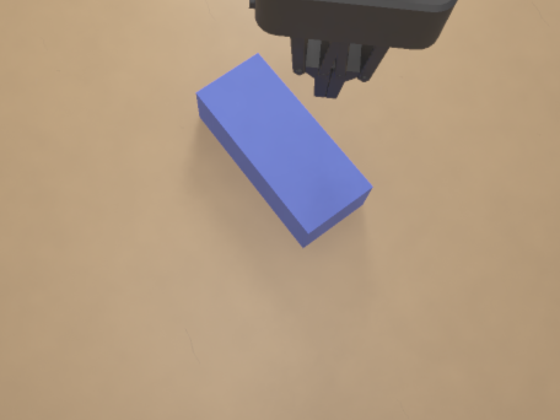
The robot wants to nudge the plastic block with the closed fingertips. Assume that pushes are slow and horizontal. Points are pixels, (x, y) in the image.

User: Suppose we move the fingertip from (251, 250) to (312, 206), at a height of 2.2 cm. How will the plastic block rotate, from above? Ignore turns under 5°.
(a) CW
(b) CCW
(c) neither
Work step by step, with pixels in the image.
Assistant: In the image, it goes mostly right.
The center of mass is at (280, 149).
The push's line passes below the center of mass.
Pushing right, below the center of mass, turns it counterclockwise.
Answer: b
